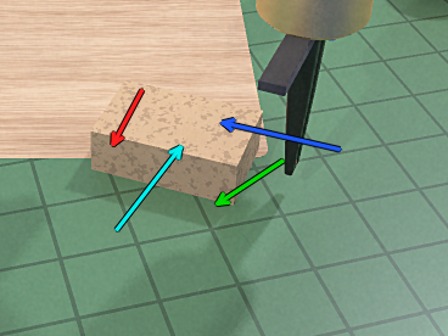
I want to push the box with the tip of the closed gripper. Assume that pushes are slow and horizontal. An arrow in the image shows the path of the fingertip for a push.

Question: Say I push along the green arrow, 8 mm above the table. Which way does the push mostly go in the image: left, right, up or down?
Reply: left

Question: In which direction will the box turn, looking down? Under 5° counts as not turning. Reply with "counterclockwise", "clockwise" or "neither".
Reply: clockwise
